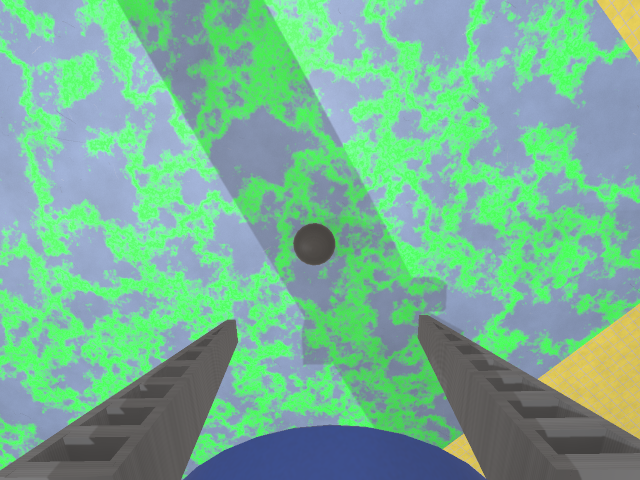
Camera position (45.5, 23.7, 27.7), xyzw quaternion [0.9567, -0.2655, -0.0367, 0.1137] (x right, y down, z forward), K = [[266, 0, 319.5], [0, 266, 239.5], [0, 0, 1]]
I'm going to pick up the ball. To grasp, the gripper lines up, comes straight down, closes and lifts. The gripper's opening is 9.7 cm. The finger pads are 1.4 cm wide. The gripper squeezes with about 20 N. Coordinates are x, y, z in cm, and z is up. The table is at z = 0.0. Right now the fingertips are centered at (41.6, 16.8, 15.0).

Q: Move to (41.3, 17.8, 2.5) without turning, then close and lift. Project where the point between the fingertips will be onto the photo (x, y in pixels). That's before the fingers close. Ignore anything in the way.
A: (317, 250)

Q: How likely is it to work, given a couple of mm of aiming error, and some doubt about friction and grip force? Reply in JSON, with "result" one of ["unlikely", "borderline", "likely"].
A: {"result": "likely"}

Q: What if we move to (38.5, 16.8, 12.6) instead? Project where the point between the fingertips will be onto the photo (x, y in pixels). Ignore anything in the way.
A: (285, 328)

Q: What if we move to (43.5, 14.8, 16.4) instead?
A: (381, 356)

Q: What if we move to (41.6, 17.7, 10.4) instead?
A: (318, 280)

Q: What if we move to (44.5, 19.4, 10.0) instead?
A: (342, 238)
